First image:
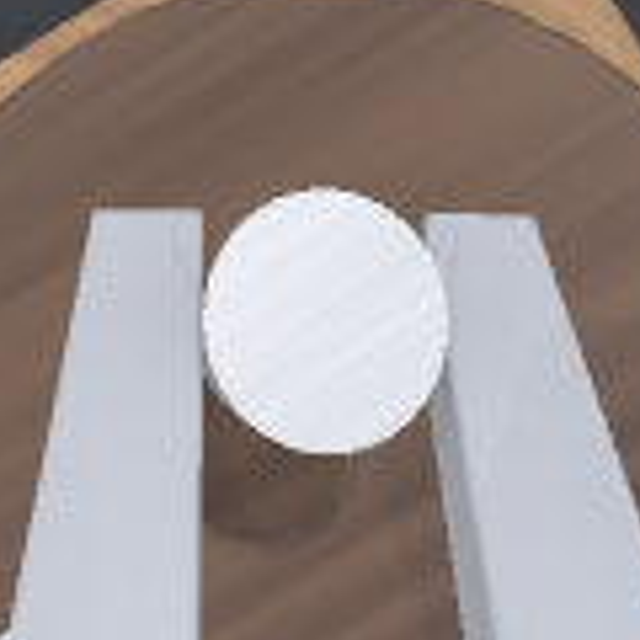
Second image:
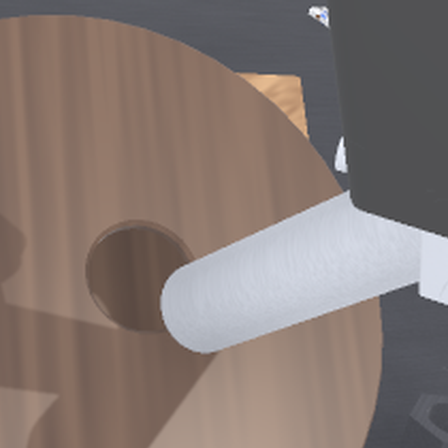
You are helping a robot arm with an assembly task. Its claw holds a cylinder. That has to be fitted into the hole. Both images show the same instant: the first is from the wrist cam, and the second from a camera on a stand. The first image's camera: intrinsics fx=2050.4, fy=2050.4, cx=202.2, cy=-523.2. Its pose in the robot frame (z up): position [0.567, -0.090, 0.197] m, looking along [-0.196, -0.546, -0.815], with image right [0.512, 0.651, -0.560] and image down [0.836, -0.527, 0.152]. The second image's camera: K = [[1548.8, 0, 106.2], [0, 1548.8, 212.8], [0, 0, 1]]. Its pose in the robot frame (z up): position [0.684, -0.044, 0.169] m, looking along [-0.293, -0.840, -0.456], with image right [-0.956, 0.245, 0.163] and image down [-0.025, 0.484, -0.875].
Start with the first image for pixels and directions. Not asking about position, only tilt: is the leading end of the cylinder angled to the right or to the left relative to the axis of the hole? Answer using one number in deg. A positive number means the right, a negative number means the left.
0

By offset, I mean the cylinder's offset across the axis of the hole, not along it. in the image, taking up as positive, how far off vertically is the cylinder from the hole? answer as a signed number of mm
+10 mm

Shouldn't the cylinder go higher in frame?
No

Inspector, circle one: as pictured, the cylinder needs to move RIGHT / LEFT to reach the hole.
Left

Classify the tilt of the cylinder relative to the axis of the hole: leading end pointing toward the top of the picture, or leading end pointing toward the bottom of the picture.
down
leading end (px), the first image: x=272, y=340
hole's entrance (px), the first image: x=260, y=447
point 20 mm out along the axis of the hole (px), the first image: x=266, y=503
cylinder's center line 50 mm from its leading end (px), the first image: x=298, y=329
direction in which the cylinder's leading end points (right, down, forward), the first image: [-0.01, 0.40, 0.92]
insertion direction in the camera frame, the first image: [0.00, 0.23, 0.97]
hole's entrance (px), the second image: x=143, y=276
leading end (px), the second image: x=201, y=308
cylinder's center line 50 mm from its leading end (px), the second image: x=395, y=230
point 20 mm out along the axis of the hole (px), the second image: x=185, y=232
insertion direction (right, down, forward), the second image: [-0.28, 0.35, 0.89]
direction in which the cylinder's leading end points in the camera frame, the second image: [-0.43, 0.25, 0.87]
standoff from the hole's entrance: 3 mm
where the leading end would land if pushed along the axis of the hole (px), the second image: x=194, y=313
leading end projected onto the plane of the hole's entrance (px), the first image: x=271, y=334
